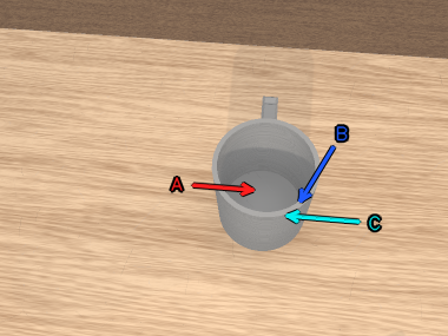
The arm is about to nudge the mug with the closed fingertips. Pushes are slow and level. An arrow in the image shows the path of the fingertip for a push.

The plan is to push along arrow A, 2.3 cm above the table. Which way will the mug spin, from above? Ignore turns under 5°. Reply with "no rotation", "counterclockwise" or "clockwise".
no rotation

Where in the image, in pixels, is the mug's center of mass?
[263, 184]

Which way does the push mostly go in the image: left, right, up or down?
right

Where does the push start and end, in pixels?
From [193, 185] to [252, 189]
